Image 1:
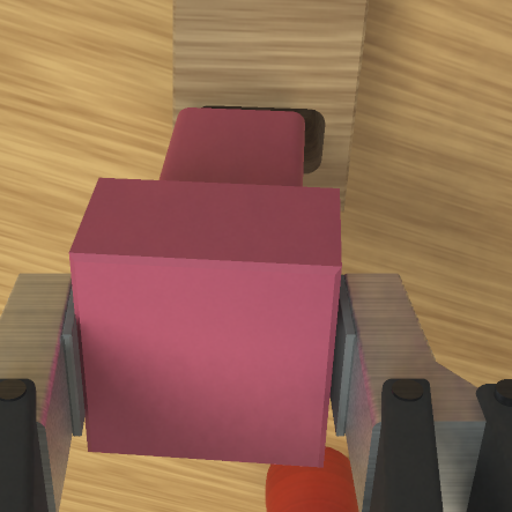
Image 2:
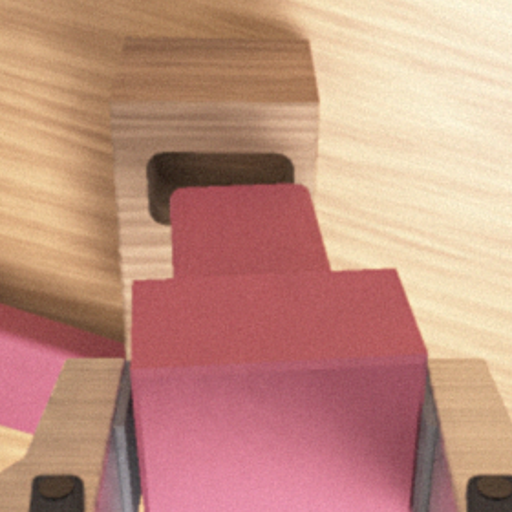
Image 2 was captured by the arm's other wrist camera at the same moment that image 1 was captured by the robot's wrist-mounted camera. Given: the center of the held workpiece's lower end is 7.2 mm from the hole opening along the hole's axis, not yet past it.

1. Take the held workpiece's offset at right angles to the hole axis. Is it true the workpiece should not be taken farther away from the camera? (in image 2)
Yes
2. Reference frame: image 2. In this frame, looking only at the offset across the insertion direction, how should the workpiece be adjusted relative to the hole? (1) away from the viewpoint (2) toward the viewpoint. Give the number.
2
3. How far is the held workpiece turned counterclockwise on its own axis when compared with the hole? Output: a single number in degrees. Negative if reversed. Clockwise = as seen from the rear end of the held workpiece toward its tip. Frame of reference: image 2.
1
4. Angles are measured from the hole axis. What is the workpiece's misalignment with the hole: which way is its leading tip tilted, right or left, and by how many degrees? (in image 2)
Left, 4 degrees
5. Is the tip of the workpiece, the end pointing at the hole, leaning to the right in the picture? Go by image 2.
No
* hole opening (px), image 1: (257, 140)
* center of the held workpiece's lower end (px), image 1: (240, 139)
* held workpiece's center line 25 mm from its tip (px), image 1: (232, 188)
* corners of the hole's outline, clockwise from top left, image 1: (193, 104), (326, 109), (320, 174), (191, 170)
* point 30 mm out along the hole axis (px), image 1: (259, 199)
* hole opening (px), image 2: (220, 190)
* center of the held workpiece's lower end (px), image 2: (240, 218)
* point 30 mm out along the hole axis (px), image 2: (219, 253)
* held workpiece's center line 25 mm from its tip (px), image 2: (249, 274)
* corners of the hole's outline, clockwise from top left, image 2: (145, 151), (295, 153), (292, 226), (148, 225)
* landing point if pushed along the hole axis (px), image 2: (240, 204)
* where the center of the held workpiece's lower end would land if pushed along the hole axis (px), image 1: (240, 127)
